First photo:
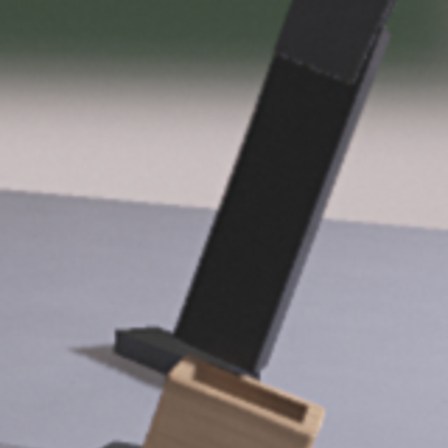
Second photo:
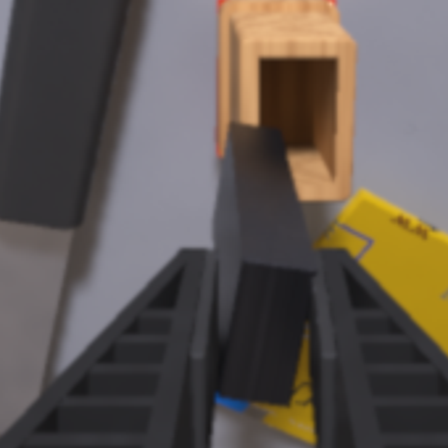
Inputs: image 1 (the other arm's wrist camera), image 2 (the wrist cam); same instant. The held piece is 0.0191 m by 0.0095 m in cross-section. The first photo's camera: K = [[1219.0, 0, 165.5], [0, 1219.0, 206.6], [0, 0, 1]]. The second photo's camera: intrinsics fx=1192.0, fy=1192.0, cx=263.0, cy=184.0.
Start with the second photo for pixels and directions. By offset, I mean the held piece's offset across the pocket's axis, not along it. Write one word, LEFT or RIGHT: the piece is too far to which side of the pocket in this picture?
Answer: LEFT
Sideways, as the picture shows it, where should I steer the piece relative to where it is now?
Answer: Further right
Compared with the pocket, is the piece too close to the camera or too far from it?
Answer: Too far
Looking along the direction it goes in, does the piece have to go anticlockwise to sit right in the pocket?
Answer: Yes
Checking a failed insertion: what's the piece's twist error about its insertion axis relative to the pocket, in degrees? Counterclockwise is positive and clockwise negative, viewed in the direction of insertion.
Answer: -9°
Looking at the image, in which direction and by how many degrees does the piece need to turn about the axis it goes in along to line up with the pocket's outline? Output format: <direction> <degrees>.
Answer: counterclockwise 9
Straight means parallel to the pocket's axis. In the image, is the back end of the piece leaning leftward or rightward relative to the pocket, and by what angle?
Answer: Leftward, 2°
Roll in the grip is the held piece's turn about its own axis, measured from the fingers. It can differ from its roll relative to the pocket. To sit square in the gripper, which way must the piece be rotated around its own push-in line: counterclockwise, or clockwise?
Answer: It must be rotated counterclockwise, by 10 degrees.
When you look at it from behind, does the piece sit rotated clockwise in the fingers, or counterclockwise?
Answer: clockwise
